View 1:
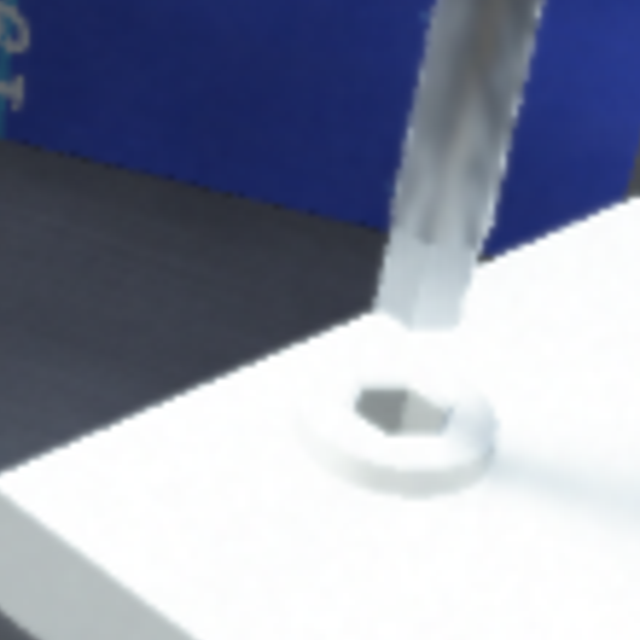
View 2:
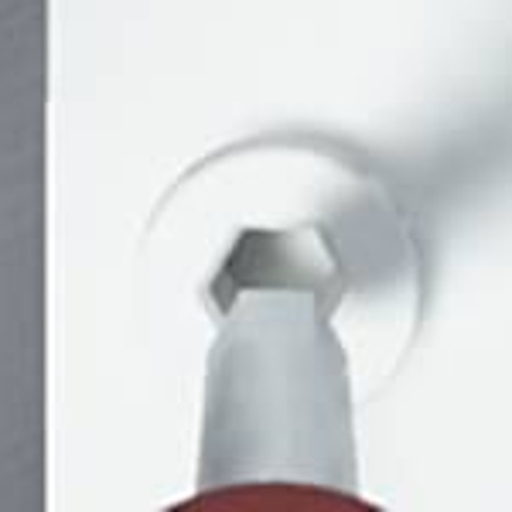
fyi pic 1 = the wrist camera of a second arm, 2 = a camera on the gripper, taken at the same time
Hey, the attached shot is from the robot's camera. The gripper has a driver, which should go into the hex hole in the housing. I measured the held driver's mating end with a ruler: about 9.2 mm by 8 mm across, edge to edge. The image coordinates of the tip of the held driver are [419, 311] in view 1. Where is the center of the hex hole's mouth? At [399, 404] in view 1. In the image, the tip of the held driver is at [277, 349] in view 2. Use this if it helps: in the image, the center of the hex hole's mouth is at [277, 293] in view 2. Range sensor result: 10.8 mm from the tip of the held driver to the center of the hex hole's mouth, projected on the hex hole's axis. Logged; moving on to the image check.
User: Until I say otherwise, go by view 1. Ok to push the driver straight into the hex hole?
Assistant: Yes. It's lined up and straight, so slide it straight in.
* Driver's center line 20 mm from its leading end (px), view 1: [461, 124]
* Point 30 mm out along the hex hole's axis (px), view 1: [461, 130]
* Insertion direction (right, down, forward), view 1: [-0.17, 0.74, 0.66]
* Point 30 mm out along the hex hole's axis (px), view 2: [276, 461]
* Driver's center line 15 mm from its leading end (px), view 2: [277, 438]
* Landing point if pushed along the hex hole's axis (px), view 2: [277, 296]
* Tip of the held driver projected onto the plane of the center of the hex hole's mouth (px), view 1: [398, 405]
